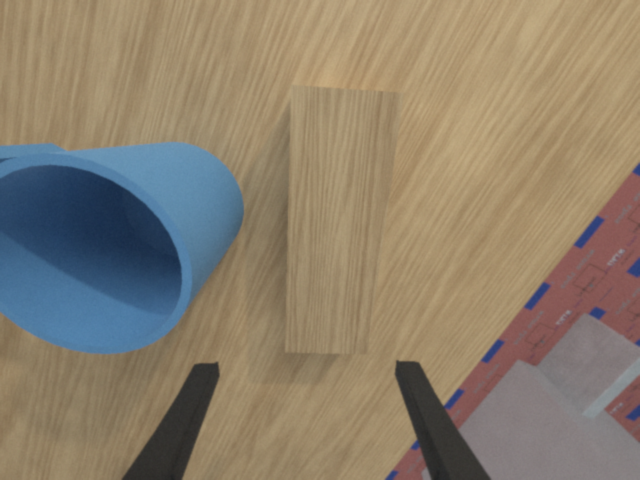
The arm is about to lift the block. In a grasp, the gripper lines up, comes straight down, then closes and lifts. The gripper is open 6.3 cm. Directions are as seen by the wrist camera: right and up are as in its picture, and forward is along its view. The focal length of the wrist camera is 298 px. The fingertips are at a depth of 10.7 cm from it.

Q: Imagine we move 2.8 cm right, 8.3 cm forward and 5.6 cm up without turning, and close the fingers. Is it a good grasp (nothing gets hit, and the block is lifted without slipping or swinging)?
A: No
